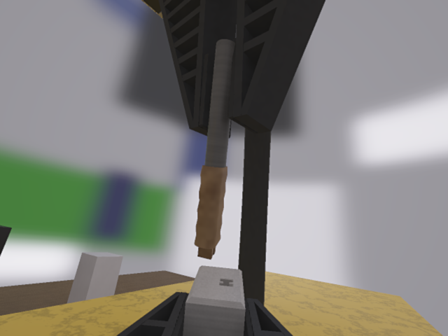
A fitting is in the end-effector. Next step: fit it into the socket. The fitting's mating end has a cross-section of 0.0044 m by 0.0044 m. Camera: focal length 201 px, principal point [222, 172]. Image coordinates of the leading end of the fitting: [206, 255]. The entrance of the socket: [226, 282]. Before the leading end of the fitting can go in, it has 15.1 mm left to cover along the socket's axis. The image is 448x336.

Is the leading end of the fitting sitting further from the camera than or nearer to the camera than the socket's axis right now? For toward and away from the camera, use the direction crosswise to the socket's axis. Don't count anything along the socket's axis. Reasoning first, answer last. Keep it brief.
Leading end at [206, 255], socket at [226, 282]
Gap along the axis ≈ 15.1 mm
Pushed straight in, it lands at [202, 304]
Its miss has a component of 23.8 px nearer to the camera
Scale that way ≈ 1.62 px/mm
Offset = 23.8 / 1.62 = 14.7 mm
Answer: nearer

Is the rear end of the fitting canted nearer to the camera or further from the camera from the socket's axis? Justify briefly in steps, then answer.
If it were straight, the fitting would be seen about 69° from end-on
It's seen about 61° from end-on
Its rear end leans 69 - 61 = 8° nearer to the camera, so its leading end points further from the camera
Answer: nearer
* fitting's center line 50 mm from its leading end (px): [222, 89]
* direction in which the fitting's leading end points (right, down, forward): [-0.10, 0.99, 0.11]
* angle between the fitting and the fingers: 15°
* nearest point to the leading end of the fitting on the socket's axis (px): [229, 242]
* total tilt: 9°
